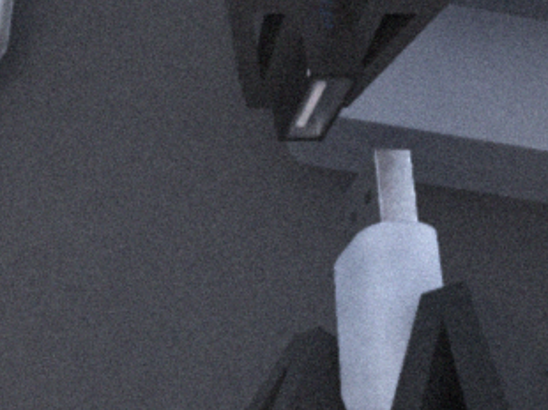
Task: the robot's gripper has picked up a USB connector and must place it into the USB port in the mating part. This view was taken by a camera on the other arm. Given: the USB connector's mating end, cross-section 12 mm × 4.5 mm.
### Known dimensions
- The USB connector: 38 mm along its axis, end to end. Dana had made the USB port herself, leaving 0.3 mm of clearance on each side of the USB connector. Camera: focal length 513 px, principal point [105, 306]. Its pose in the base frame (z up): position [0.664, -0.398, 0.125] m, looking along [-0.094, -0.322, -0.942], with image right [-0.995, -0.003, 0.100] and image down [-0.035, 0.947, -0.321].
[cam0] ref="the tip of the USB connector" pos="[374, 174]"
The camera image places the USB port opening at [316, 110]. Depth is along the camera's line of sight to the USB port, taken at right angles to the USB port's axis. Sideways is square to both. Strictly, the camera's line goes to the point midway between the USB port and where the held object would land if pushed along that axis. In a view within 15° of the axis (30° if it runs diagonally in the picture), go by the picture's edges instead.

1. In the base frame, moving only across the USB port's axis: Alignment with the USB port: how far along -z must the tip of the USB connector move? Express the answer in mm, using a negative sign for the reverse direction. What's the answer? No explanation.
5

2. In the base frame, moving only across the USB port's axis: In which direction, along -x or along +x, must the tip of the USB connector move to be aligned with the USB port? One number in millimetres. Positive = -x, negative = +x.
-4

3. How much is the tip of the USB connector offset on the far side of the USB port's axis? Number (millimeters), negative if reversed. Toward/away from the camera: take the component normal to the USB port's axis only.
-2

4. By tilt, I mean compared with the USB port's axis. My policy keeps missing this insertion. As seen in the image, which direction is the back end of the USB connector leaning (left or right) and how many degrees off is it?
Left, 5 degrees

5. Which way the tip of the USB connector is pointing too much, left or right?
It points too much to the right.

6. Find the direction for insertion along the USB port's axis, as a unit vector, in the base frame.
[0.00, -1.00, -0.03]

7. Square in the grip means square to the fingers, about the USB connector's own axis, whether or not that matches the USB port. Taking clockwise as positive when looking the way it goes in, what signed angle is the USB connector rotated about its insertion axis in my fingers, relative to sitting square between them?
-27°

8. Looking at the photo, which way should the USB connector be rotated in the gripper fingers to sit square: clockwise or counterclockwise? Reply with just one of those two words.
clockwise

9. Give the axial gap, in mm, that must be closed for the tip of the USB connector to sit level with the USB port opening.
16 mm

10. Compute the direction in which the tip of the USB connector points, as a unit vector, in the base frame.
[-0.10, -1.00, 0.00]

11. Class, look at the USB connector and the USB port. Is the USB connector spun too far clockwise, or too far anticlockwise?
anticlockwise

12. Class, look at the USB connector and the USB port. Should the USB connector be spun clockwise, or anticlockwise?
clockwise

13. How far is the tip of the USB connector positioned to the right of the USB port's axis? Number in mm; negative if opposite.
6

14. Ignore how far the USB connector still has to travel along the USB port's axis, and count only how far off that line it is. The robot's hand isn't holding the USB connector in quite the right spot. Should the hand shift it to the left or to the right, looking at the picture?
It should shift it to the left.

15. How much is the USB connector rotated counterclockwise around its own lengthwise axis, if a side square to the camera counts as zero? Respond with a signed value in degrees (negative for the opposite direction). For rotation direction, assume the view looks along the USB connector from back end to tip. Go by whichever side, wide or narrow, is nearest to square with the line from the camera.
-24

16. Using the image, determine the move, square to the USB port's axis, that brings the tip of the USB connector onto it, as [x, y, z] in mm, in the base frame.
[4.0, 0.1, -5.0]

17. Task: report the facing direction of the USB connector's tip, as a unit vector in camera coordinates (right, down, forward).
[0.10, -0.94, 0.33]

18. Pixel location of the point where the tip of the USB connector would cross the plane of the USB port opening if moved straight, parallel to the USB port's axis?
[356, 89]

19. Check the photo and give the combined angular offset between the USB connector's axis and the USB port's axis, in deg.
6°
